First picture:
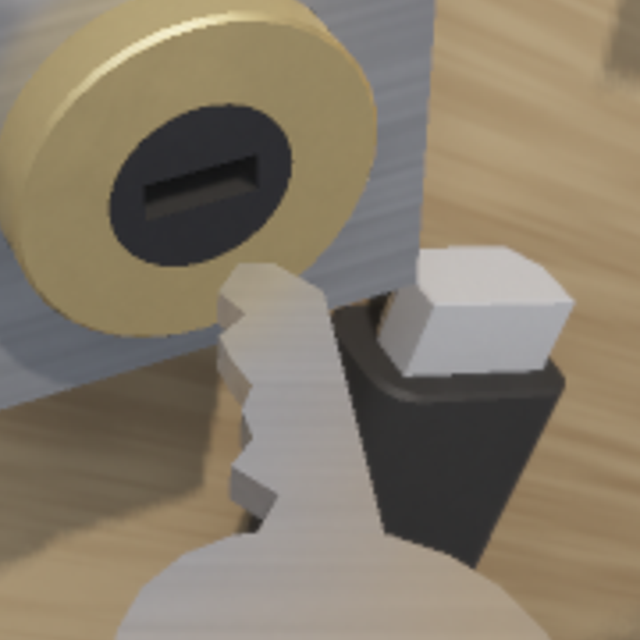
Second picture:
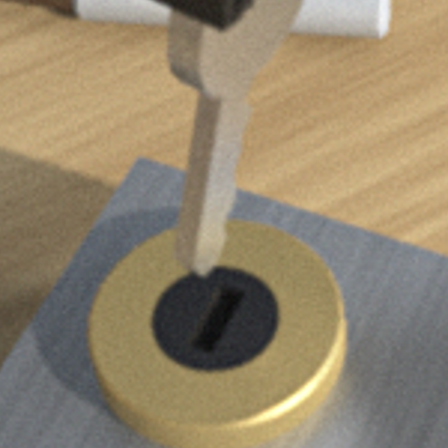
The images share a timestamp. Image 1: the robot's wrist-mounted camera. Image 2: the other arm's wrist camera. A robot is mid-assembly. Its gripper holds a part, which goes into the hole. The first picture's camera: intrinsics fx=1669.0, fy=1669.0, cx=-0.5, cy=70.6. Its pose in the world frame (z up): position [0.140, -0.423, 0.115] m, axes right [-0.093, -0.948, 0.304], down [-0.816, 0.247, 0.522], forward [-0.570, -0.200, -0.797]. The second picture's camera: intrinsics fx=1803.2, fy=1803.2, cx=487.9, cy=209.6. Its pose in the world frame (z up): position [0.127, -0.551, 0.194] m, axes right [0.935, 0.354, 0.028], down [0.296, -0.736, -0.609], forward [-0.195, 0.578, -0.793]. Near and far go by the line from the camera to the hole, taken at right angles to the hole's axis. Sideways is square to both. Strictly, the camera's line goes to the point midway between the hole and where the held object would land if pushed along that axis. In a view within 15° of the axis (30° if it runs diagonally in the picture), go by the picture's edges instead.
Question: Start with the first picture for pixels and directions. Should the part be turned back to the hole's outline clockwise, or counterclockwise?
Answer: counterclockwise

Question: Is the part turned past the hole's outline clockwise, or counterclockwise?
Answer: clockwise

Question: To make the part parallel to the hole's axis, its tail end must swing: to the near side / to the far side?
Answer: far side
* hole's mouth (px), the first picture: (201, 187)
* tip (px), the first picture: (255, 279)
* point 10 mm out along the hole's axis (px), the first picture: (263, 276)
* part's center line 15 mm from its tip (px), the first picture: (285, 435)
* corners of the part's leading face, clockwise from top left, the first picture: (238, 263), (274, 263), (271, 294), (236, 294)
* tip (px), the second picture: (199, 266)
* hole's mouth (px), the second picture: (215, 318)
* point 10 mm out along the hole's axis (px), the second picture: (206, 264)
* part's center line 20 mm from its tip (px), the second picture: (225, 110)
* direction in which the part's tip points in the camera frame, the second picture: [-0.23, 0.78, 0.59]
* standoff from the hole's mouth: 9.0 mm
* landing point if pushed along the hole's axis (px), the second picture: (207, 314)
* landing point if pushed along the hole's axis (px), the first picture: (200, 199)
